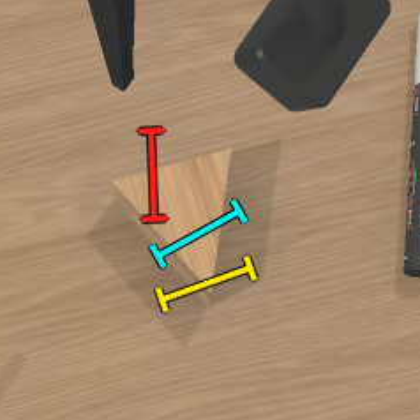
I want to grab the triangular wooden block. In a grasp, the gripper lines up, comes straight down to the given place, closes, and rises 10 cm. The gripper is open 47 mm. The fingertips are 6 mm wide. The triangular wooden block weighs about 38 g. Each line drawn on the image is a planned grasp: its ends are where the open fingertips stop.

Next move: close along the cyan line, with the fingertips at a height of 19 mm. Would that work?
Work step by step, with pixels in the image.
Open fingertips: (157, 256) and (239, 211)
Way in: clear.
The fingers overlap it by 11 mm from their tips.
Width at the pads: 32 mm
Once gripped, the pads press on it about 25° from head-on.
Weight: about 38 g
Center of mass: (184, 215), 13 mm horizontally from the middle of where it's gripped
The pads can hold that.
Answer: Yes
